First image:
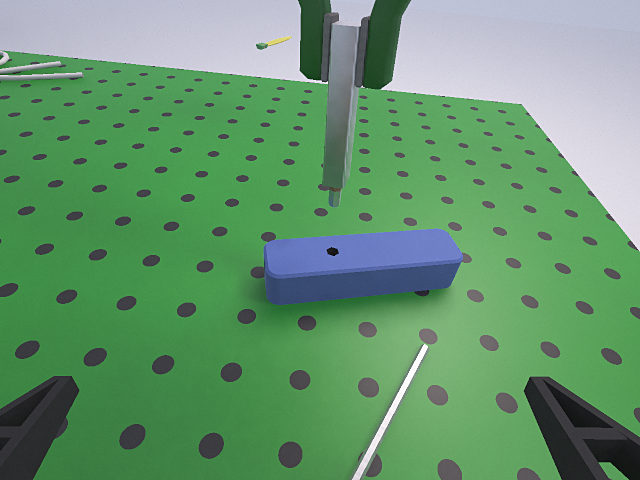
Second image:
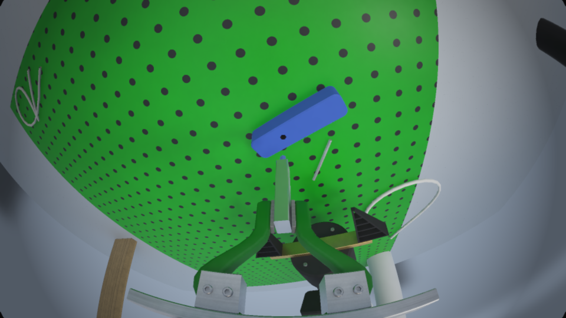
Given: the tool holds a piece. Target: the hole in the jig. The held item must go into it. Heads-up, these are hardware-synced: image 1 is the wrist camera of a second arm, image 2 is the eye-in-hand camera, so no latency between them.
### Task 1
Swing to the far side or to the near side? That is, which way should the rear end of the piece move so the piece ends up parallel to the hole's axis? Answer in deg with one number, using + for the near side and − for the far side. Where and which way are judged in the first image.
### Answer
6

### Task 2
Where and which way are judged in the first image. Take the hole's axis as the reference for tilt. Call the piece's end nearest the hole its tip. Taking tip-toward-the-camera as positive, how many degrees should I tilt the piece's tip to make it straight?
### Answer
-6 degrees

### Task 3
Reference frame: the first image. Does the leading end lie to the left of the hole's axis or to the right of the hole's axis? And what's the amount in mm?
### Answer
left, 1.7 mm

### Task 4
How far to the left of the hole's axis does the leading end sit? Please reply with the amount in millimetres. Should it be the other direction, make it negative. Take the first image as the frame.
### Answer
1.7

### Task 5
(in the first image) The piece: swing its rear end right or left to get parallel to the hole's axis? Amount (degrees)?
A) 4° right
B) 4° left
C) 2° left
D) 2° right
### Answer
D

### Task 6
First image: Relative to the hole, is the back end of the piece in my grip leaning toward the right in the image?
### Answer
No
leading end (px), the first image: (334, 205)
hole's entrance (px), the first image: (332, 251)
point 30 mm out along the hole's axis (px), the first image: (340, 189)
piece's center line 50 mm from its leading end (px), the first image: (346, 53)
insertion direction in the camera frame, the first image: [-0.07, 0.74, 0.67]
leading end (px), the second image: (283, 156)
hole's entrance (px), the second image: (283, 137)
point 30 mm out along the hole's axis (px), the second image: (286, 163)
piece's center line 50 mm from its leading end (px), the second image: (283, 215)
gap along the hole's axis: 22.7 mm
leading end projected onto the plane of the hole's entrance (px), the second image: (281, 137)
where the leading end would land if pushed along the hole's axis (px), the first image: (328, 250)

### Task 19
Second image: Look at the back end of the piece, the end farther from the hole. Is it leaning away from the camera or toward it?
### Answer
Toward it

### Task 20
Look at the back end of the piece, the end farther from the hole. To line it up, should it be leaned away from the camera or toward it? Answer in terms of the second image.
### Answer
Away
